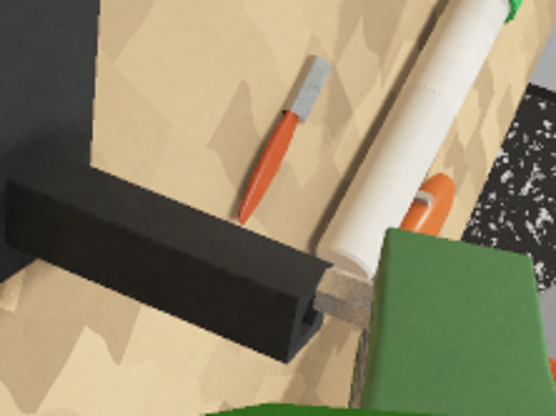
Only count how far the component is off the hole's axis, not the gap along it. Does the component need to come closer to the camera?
No.

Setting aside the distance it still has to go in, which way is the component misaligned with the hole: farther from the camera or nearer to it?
Nearer

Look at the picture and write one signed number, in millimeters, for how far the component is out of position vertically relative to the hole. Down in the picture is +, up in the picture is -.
-3.2 mm

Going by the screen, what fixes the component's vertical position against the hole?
Bring it lower

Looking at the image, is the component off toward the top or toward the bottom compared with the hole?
It's off toward the top of the image.
